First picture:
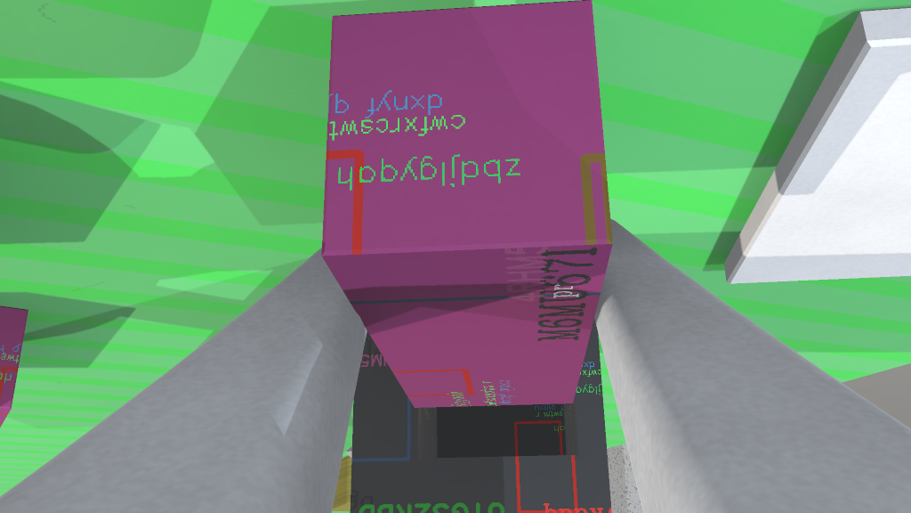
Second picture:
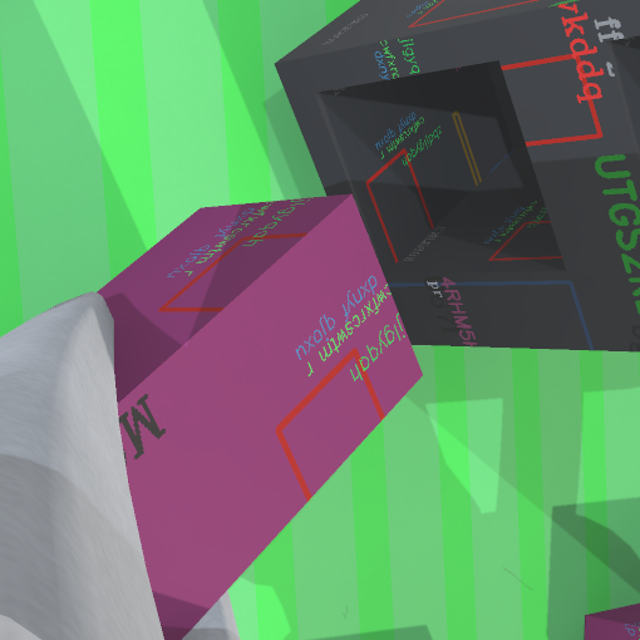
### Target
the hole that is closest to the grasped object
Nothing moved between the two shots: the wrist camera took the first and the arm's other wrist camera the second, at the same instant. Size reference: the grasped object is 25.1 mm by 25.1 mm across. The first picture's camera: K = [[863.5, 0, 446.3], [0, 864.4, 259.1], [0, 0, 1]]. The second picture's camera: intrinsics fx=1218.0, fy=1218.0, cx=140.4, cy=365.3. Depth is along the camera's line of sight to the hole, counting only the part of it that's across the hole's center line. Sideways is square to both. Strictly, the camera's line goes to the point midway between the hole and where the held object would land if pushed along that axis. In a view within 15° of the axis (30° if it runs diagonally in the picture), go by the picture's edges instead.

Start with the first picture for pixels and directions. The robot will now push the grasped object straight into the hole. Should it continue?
Yes. It's lined up and straight, so guide it straight in.
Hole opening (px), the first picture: [495, 377]
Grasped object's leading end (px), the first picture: [490, 329]
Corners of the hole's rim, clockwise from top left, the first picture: [418, 306], [568, 301], [578, 454], [418, 458]
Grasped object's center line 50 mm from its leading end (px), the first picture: [473, 202]
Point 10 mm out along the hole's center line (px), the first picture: [493, 365]
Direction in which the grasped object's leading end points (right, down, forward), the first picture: [0.09, 0.36, 0.93]
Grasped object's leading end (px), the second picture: [310, 287]
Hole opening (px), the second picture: [435, 178]
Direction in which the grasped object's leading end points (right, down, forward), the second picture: [0.64, -0.57, 0.52]
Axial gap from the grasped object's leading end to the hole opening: 28.2 mm
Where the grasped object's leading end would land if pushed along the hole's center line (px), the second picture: [427, 178]
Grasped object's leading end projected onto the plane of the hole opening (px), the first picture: [495, 371]
